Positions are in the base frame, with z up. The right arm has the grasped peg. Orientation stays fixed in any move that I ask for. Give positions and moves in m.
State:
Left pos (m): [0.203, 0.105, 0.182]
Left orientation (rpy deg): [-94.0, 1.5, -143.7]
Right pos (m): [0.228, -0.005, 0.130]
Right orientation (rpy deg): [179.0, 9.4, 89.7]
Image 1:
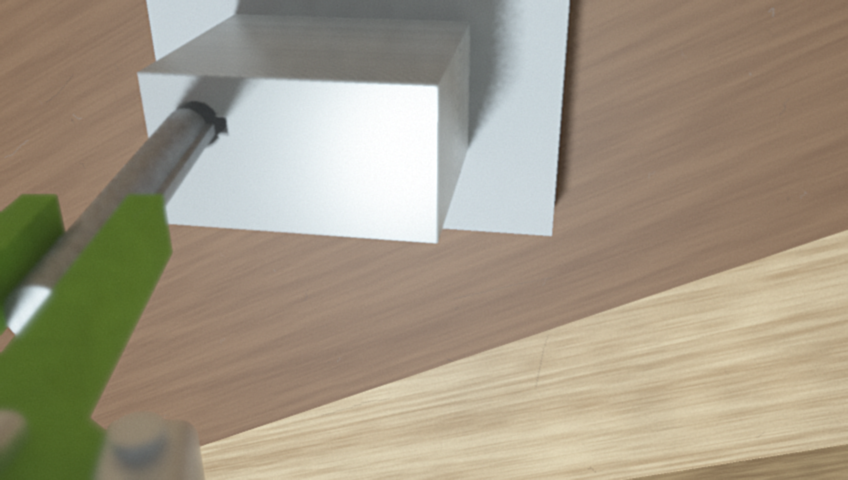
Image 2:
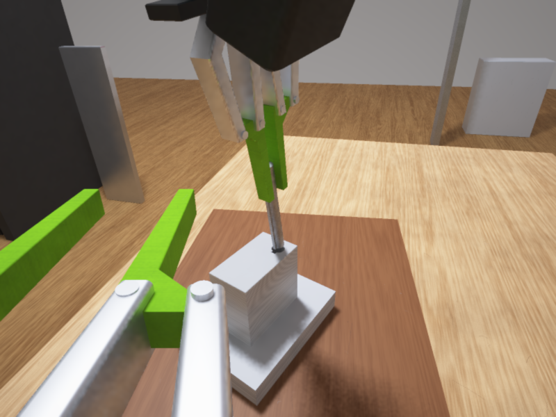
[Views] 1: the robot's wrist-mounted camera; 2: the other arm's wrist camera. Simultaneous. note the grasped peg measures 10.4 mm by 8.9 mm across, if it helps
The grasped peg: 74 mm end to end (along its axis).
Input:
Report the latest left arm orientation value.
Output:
[-94.0, 1.5, -143.7]
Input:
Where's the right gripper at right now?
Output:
[0.228, -0.005, 0.130]
